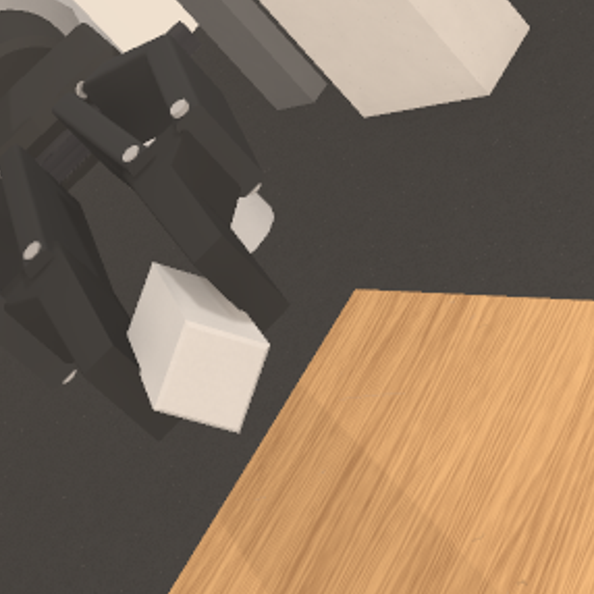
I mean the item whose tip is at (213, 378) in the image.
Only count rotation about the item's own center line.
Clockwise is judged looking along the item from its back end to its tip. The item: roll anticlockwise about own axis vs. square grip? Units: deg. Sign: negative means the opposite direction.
-27

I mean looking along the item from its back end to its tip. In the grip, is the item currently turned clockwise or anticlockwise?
clockwise
